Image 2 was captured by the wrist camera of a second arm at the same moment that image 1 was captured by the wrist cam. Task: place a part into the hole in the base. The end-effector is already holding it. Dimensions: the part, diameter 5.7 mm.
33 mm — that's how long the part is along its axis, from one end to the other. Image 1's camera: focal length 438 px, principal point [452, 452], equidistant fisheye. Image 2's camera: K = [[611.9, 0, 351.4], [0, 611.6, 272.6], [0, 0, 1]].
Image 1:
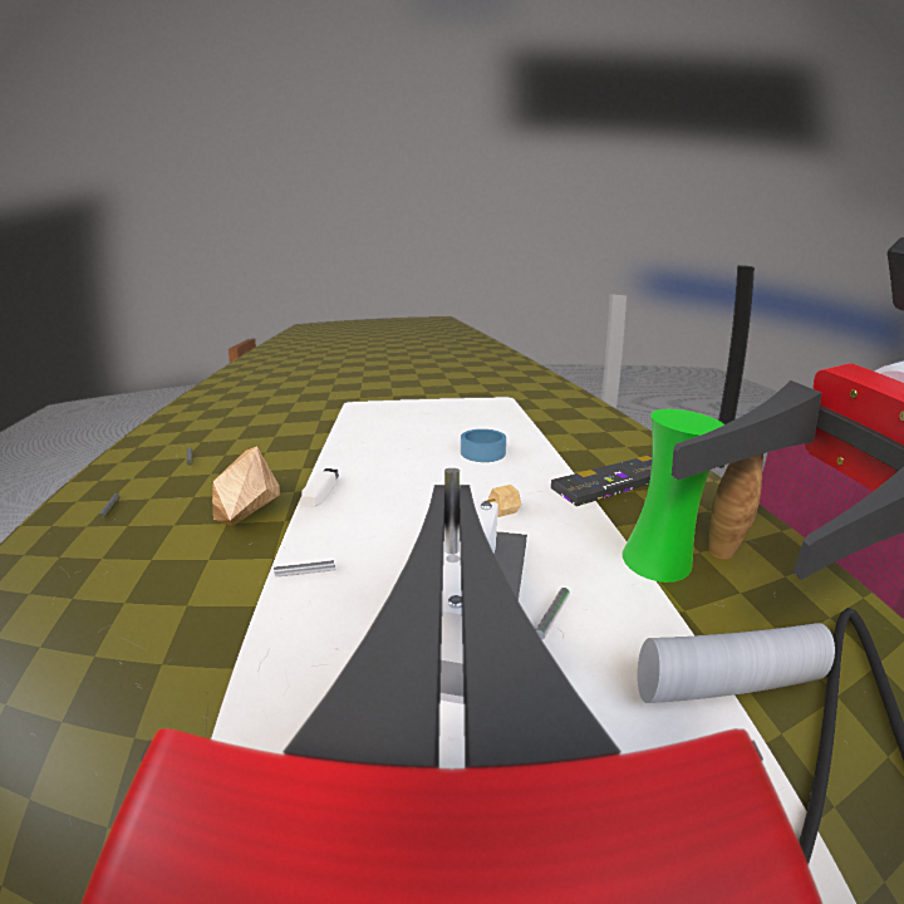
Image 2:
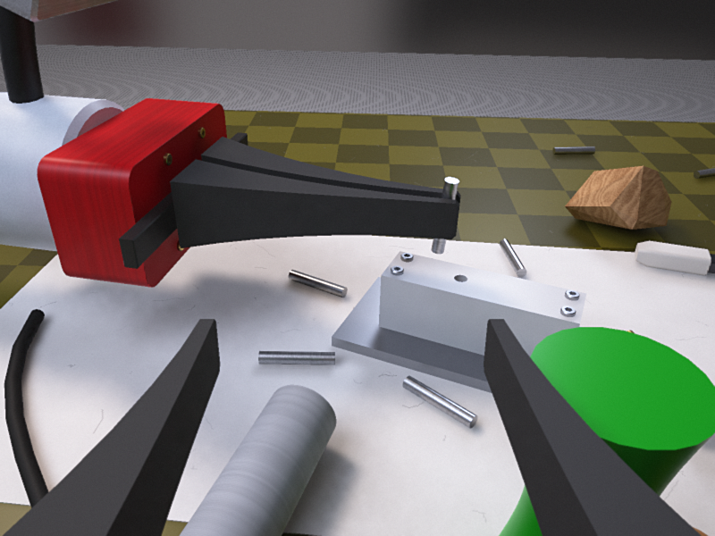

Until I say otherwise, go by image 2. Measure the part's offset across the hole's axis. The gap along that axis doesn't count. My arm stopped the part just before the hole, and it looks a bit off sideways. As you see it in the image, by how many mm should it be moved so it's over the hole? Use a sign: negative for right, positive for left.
-11.4 mm

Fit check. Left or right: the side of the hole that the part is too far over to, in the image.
Left

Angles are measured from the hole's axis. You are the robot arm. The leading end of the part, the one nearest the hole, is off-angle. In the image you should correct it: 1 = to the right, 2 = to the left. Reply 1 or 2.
1
